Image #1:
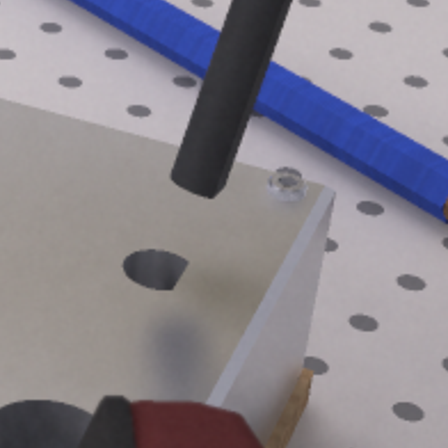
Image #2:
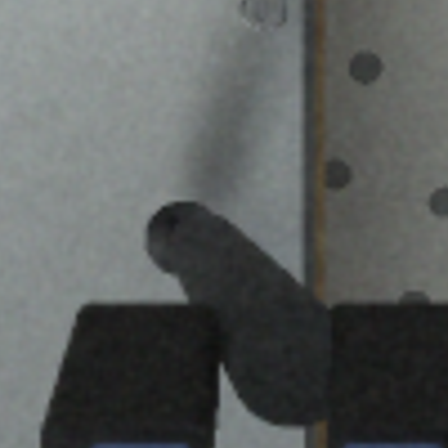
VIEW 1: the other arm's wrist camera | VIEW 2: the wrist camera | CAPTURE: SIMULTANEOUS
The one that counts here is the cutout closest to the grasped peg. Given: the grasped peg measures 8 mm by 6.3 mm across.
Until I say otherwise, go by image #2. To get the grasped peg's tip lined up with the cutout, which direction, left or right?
Left
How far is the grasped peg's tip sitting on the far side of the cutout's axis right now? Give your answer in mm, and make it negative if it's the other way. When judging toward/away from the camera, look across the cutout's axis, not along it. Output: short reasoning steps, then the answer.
Image #2: leading end at [205, 250], cutout at [185, 239]
Image #1: leading end at [201, 186], cutout at [159, 269]
Let g be the gap along the axis, d the offset away from image #2's camera, and s the offset to the right in image #2
s ≈ 2.4 mm
In image #2 it looks 0.8 mm out along the axis: 0.35 g + 0.94 d - 0.01 s = 0.8
In image #1 it looks 11.3 mm out along the axis: 0.83 g - 0.51 d - 0.23 s = 11.3
Solving: g = 12.1 mm, d = -3.6 mm
=> -3.6
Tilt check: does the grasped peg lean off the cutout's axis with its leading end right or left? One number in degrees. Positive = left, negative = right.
4
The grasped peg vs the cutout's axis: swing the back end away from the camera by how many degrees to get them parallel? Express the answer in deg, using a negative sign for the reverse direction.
17
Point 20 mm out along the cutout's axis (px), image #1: [177, 137]
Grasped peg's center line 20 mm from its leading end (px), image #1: [253, 40]
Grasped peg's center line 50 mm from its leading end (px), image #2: [246, 302]
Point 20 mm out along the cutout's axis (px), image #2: [172, 307]
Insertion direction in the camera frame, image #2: [0.00, -0.27, 0.96]
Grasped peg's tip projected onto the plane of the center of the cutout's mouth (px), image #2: [211, 212]
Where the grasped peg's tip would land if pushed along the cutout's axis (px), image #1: [189, 264]
